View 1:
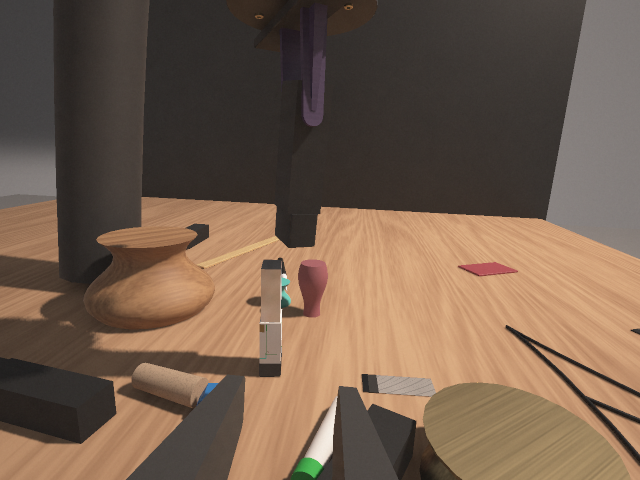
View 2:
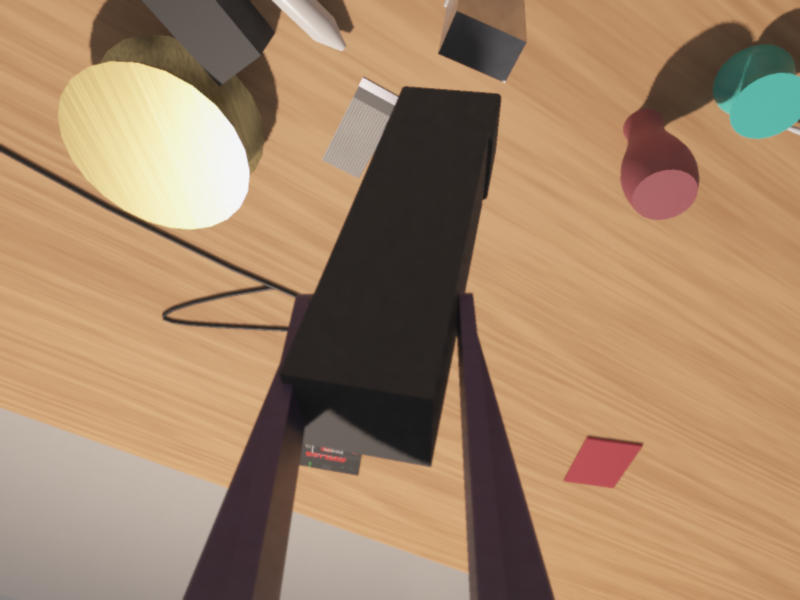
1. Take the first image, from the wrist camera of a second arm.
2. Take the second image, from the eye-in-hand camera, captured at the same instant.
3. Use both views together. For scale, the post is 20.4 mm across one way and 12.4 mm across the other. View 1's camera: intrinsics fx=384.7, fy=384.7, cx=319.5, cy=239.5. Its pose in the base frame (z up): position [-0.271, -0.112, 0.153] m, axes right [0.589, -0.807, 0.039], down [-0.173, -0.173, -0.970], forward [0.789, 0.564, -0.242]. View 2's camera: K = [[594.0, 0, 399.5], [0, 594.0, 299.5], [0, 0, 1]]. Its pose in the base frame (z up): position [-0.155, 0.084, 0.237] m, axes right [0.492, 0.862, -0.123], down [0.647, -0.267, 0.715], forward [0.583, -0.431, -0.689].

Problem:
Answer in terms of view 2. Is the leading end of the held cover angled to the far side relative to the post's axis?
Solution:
No

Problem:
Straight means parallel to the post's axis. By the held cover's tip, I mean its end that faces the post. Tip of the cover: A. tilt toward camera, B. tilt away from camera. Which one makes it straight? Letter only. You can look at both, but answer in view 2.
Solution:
B

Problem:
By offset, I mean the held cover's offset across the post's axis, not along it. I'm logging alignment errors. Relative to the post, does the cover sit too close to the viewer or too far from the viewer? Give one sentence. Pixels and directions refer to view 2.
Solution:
It sits too far from the viewer.

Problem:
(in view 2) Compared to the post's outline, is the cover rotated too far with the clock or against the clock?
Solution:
against

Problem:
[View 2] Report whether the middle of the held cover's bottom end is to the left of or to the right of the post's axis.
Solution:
Left
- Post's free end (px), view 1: (271, 264)
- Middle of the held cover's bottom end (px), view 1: (294, 240)
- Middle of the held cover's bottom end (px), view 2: (449, 120)
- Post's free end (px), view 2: (481, 48)
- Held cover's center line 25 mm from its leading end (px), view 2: (433, 175)
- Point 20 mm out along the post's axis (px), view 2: (479, 82)
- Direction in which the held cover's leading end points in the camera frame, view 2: [0.21, -0.72, 0.66]
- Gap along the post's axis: 17 mm
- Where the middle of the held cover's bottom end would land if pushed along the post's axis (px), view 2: (453, 90)
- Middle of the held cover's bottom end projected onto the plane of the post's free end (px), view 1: (293, 265)
